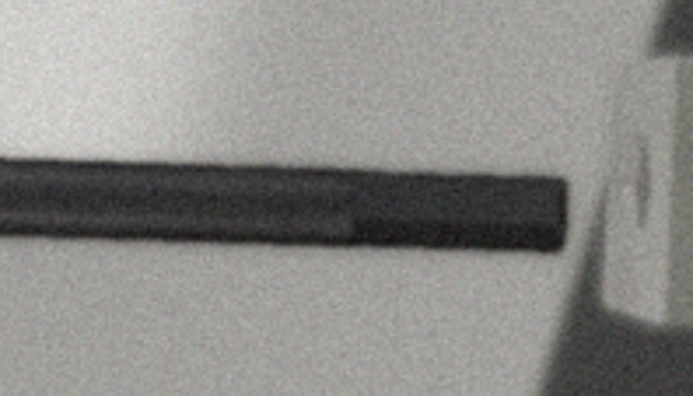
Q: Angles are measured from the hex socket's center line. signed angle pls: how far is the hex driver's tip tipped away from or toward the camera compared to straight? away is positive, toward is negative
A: -16.8°

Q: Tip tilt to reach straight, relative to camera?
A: 16.8° away from the camera.

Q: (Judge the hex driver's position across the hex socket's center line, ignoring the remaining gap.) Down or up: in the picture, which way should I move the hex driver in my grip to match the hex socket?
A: up

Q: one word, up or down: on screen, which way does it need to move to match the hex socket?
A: up

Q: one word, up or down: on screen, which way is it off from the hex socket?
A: down

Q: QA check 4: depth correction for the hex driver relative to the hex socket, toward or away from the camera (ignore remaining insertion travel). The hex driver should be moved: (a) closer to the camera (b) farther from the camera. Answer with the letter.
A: a

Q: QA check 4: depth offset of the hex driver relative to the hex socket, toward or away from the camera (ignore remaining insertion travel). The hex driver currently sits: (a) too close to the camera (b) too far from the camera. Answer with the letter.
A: b
